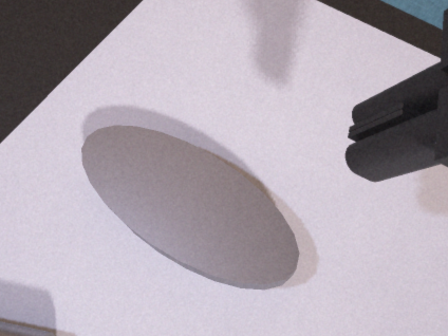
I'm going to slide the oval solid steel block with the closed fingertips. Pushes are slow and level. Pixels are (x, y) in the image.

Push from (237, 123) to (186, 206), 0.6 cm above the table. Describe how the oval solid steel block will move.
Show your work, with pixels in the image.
In the image, it goes mostly down.
The center of mass is at (186, 203).
The push's line passes through the center of mass.
Pushing down, through the center of mass, slides it with almost no turn.
Answer: It slides along with almost no turn.
